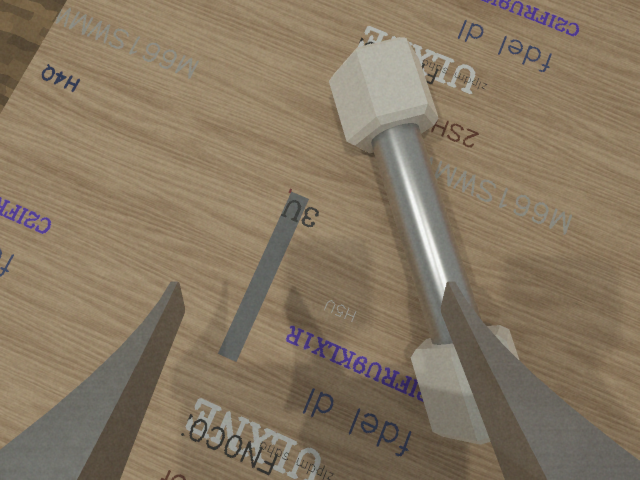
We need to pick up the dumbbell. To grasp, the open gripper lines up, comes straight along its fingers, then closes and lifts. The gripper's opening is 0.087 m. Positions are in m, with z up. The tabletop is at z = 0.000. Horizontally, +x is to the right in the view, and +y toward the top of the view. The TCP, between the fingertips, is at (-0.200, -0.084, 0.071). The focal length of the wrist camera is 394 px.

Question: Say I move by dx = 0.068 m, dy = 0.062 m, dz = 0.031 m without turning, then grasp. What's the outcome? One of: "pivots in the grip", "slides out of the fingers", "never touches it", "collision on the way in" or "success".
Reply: never touches it
